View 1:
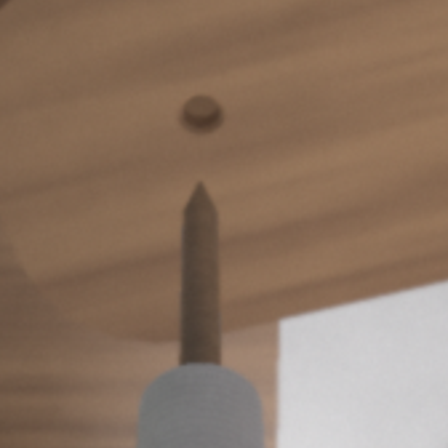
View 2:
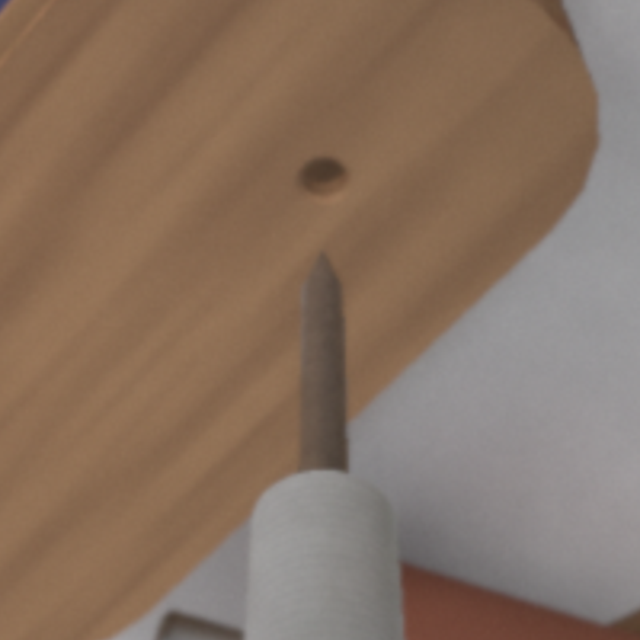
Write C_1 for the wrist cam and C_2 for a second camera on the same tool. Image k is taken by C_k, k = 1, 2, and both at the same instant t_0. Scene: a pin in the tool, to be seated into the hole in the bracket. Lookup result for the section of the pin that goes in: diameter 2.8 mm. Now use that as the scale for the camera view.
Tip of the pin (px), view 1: (200, 183)
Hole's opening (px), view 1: (201, 113)
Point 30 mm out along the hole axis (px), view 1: (201, 360)
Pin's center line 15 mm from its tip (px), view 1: (200, 312)
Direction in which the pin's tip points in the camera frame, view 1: [0.00, -0.42, 0.91]
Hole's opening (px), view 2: (324, 180)
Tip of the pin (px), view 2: (322, 253)
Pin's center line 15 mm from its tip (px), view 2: (323, 408)
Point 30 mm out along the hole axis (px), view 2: (330, 486)
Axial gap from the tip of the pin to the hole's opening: 9.6 mm
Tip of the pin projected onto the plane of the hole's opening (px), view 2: (321, 174)
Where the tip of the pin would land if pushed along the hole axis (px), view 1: (200, 119)
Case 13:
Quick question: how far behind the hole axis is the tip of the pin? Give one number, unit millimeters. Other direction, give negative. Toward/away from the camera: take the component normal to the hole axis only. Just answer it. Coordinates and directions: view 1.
0.5
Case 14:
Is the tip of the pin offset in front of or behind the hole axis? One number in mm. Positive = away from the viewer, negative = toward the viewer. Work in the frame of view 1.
0.5
